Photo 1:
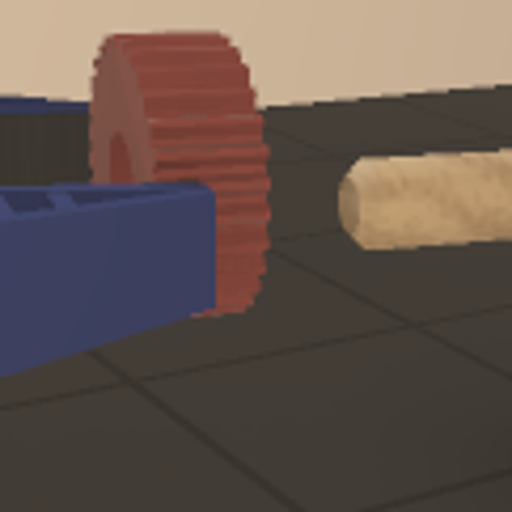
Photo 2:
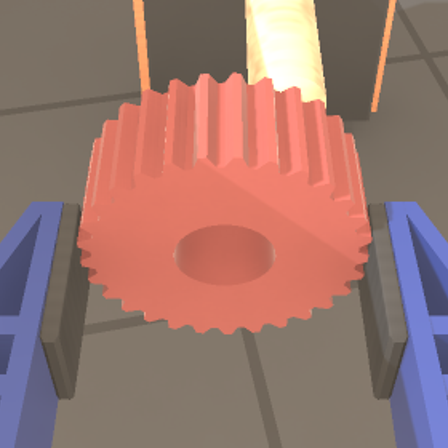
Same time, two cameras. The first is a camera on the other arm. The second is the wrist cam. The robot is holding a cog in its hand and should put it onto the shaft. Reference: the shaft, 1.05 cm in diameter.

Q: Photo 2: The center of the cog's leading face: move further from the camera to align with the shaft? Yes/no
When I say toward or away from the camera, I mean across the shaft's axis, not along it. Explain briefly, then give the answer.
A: Photo 2: leading end at (224, 172), shaft at (288, 115)
Photo 1: leading end at (225, 174), shaft at (349, 206)
Let g be the gap along the axis, d the offset away from photo 2's camera, and s the offset to the right in photo 2
s ≈ -8.4 mm
In photo 2 it looks 6.3 mm out along the axis: 0.7 g + 0.71 d + 0.04 s = 6.3
In photo 1 it looks -4.7 mm across the axis (down is positive): 0.97 d + 0.24 s = -4.7
Solving: g = 12.3 mm, d = -2.8 mm
=> yes
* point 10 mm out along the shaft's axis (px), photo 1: (267, 212)
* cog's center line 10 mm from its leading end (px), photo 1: (140, 179)
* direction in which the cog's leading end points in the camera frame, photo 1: [0.91, -0.12, 0.40]
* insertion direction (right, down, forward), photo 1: [0.91, -0.12, 0.40]
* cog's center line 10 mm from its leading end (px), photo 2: (224, 239)
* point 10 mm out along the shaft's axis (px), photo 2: (293, 171)
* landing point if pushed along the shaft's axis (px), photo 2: (224, 103)
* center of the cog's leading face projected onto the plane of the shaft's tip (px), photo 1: (322, 168)

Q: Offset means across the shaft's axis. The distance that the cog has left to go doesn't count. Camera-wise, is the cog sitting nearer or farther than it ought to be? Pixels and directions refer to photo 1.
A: farther
